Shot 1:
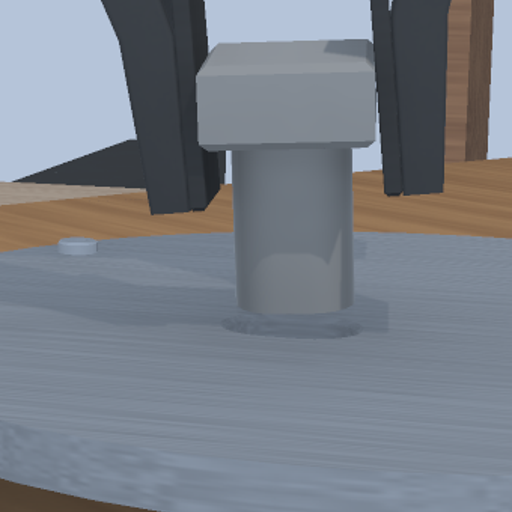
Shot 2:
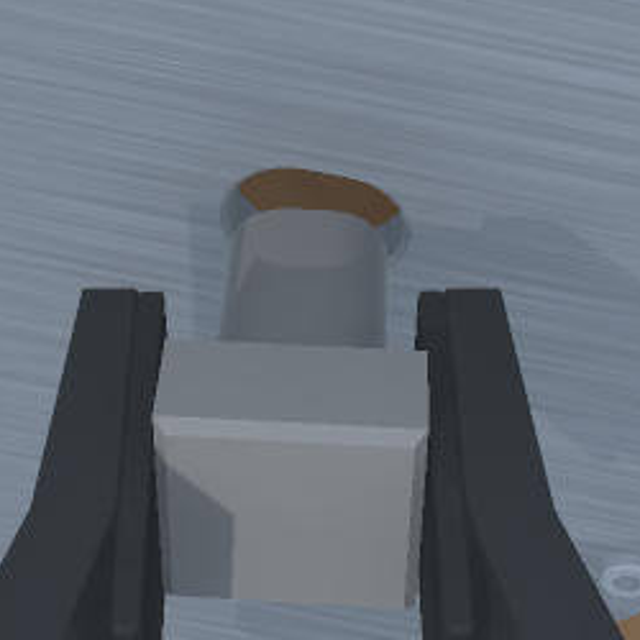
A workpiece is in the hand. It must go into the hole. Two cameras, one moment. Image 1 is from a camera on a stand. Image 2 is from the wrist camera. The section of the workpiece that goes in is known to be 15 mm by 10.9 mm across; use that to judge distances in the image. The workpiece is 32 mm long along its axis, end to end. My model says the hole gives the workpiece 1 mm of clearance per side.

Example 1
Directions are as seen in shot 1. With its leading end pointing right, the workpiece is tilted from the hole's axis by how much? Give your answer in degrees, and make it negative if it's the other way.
2.9
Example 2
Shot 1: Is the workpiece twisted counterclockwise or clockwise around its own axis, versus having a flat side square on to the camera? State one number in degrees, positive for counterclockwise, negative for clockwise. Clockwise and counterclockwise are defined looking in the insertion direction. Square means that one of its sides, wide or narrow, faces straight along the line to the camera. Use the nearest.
-3.0
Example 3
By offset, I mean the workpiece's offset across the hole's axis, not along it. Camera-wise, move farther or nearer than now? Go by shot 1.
Nearer
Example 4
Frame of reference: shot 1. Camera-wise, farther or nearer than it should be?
Farther
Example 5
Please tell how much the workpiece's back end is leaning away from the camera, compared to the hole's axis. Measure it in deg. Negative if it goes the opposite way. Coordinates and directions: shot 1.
-4.9
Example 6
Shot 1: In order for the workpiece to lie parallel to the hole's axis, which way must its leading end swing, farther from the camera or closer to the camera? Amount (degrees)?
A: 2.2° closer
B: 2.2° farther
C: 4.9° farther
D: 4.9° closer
D
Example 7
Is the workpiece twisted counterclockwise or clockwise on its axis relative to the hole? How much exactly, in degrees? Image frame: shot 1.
counterclockwise, 9.3°
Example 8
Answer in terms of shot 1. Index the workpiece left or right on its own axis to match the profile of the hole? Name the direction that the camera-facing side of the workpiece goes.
left
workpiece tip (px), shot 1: x=295, y=301
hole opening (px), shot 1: x=291, y=326
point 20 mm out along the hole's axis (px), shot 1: x=295, y=169
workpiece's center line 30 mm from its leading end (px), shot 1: x=289, y=66
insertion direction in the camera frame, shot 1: [-0.01, 0.98, 0.17]
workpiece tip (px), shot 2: x=308, y=254
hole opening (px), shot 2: x=314, y=226
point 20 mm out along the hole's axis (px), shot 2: x=292, y=393
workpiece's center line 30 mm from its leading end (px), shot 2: x=289, y=506
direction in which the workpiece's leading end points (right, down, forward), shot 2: [0.07, -0.56, 0.83]
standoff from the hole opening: 3 mm
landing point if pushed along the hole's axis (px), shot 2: x=311, y=231
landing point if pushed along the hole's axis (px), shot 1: x=294, y=325
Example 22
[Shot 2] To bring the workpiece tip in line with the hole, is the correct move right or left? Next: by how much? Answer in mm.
0 mm
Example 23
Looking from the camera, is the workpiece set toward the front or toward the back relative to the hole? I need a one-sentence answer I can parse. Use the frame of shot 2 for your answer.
It is set toward the back.
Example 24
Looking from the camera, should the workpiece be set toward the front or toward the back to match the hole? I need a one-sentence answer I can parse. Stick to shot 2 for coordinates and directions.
It should be set toward the front.
